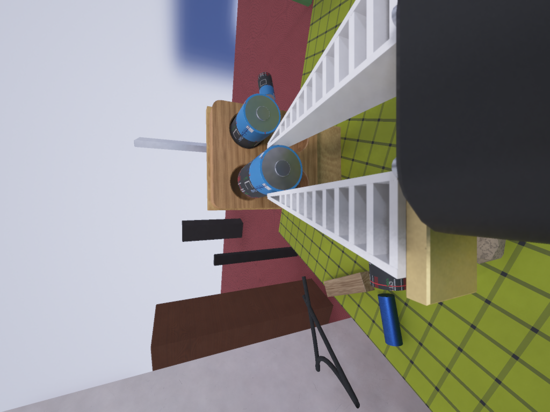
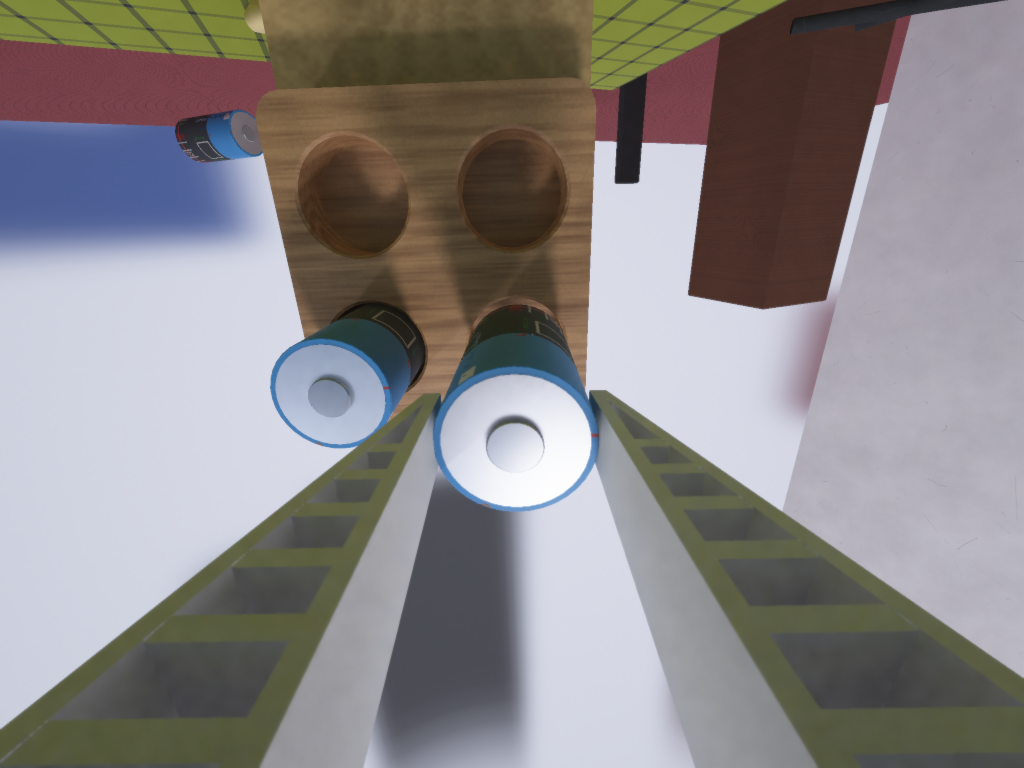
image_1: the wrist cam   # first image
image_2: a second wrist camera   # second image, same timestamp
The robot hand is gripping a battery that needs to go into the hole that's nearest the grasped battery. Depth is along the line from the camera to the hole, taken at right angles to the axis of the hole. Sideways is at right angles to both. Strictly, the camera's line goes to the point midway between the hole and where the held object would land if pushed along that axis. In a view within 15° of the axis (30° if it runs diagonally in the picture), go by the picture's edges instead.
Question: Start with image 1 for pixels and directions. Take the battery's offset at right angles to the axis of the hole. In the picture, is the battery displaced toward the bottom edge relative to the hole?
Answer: Yes
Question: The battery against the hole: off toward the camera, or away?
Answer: away
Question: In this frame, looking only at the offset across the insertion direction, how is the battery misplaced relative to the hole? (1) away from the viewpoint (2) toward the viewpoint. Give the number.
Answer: 1
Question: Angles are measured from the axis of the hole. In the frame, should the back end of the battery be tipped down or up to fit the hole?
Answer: down
